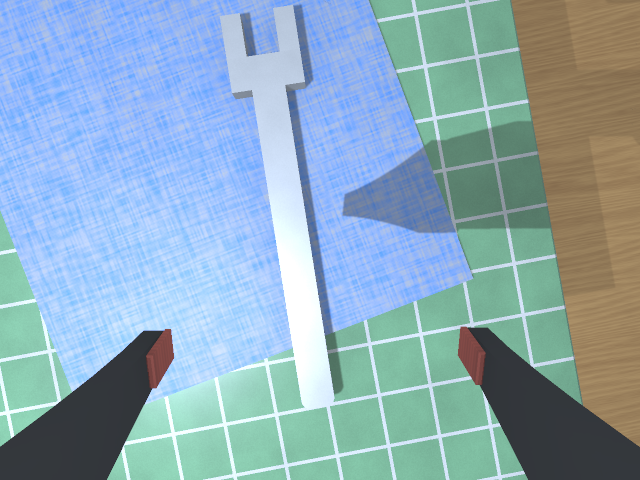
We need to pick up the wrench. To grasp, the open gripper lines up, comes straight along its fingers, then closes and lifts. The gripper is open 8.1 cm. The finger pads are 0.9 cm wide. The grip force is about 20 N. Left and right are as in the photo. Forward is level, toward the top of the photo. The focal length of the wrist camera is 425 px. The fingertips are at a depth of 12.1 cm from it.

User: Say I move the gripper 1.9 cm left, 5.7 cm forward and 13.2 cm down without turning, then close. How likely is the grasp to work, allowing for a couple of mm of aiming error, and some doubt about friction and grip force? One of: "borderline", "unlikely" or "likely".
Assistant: borderline

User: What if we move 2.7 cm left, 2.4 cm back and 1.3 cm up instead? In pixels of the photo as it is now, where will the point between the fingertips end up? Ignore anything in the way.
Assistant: [211, 447]

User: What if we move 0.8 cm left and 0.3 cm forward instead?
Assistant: [288, 333]

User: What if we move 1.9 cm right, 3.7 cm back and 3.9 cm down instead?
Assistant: [366, 412]

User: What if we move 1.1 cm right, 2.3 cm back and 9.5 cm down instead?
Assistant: [337, 339]

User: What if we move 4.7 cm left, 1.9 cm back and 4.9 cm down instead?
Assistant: [199, 359]

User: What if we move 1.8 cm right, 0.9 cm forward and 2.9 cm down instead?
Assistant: [366, 296]

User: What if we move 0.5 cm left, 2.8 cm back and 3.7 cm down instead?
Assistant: [303, 392]
